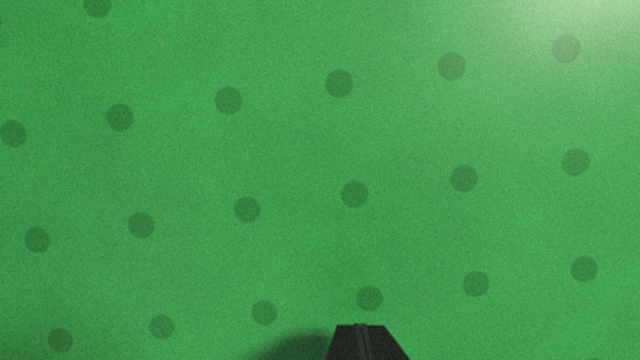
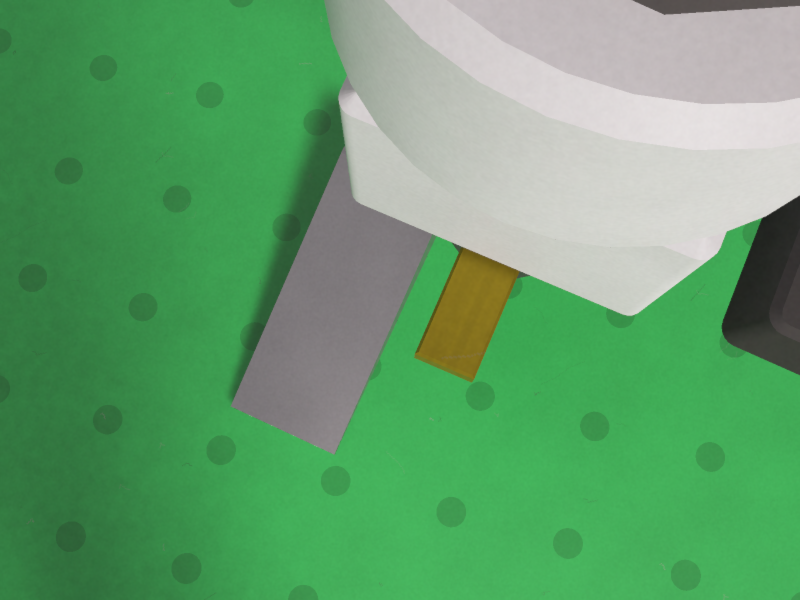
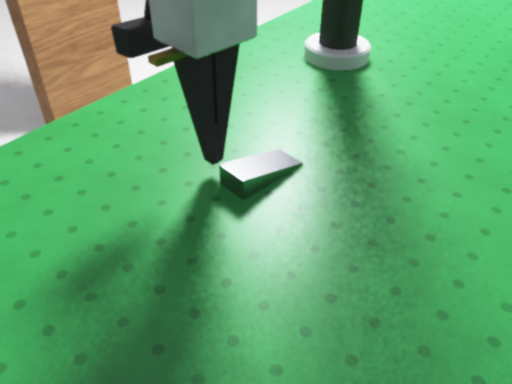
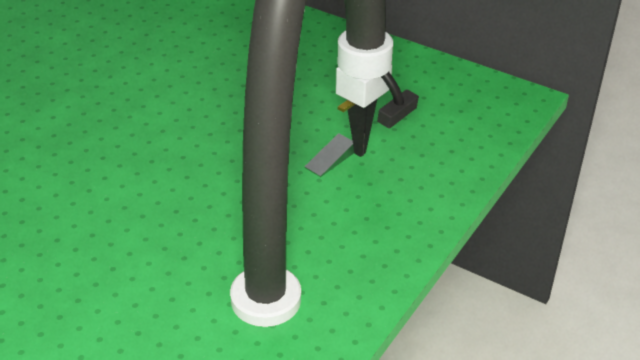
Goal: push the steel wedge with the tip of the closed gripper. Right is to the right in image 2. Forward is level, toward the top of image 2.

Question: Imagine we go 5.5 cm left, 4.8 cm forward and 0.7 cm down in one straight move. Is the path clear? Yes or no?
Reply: No
